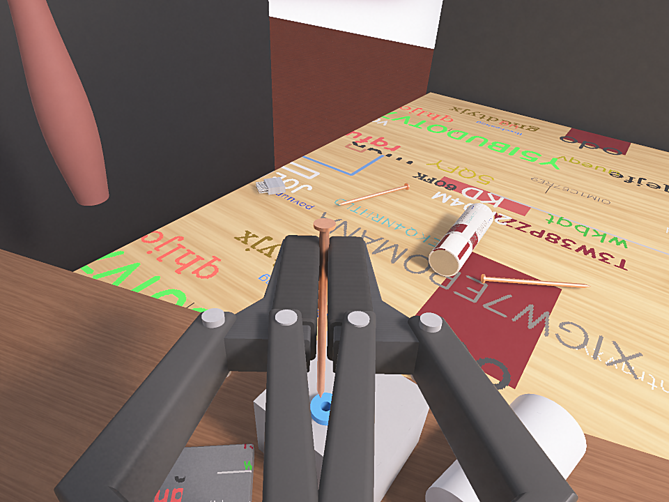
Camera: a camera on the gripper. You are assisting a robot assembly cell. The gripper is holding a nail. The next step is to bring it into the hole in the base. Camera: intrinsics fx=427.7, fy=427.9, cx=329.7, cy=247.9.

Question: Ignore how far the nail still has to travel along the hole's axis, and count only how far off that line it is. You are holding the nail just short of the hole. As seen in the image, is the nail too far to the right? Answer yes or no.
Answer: No
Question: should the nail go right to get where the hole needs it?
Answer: yes
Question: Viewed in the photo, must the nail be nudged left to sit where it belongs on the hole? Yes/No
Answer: No
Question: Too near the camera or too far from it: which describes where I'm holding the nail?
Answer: Too near the camera.
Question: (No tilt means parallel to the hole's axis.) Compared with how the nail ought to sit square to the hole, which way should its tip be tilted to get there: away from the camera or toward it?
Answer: Away from the camera
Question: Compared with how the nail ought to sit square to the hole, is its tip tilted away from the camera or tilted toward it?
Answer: Toward it
